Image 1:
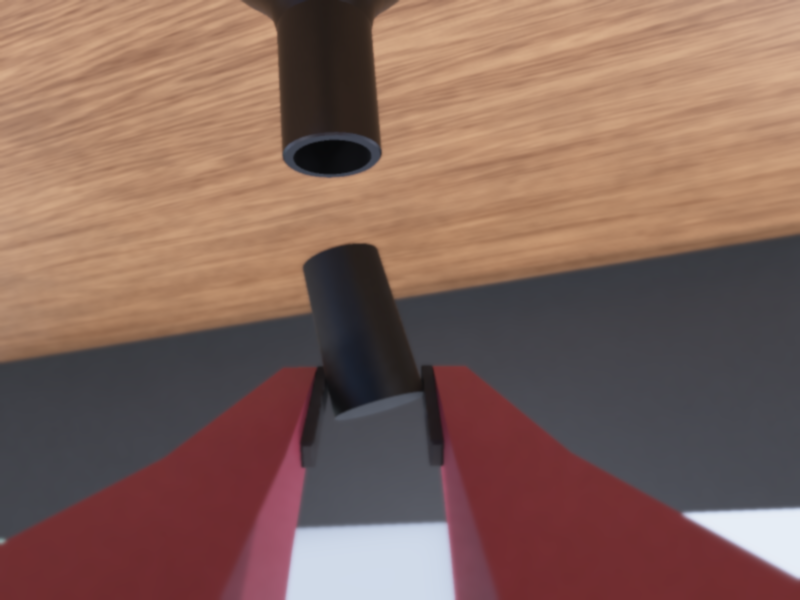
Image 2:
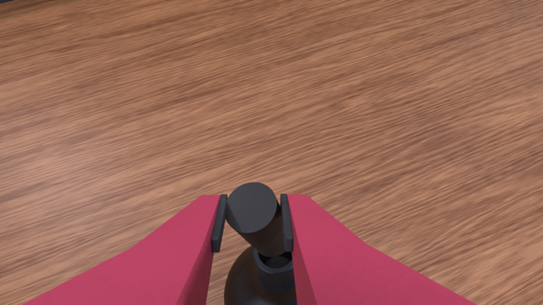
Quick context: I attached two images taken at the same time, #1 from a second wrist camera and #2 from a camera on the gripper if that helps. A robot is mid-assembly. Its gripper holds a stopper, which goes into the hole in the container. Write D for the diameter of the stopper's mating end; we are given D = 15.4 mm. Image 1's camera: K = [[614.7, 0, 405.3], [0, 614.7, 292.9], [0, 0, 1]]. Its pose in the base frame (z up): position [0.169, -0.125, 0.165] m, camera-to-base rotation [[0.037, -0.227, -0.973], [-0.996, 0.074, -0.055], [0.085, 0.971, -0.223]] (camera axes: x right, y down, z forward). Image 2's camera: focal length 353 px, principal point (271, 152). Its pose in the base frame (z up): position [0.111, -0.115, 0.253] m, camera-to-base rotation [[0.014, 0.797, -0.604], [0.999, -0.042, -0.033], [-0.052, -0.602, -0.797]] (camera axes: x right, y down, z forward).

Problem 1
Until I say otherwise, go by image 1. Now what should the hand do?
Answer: Swing the stopper's back end 11 deg left and 5 deg away from the camera, pivoting on its tip. Shift the stopper 4.1 mm away from the camera. Then slide it straight in.

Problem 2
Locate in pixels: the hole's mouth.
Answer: (332, 158)

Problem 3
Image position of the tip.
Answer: (340, 260)

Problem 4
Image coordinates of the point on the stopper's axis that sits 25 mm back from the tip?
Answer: (375, 389)

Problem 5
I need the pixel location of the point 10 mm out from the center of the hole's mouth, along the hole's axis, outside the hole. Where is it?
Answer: (335, 204)

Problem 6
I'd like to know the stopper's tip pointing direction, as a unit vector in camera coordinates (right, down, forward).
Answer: [-0.27, -0.92, 0.28]

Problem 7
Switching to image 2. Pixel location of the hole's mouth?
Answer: (276, 250)

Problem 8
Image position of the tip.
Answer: (272, 237)

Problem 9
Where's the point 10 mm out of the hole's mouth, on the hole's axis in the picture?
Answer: (275, 240)

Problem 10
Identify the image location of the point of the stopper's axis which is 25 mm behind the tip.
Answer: (253, 210)

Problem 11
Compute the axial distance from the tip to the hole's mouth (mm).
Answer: 22.6 mm

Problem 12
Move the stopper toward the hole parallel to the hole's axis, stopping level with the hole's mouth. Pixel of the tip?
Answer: (275, 259)

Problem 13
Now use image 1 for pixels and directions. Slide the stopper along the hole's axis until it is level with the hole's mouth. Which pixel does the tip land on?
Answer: (333, 148)

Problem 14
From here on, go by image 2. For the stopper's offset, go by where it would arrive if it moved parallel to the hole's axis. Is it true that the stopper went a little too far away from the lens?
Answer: No

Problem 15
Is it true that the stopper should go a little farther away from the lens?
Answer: Yes

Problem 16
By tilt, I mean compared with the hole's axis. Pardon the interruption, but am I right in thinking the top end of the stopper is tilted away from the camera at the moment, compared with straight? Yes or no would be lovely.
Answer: No

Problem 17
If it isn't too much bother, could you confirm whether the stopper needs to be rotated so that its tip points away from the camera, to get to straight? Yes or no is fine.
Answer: No
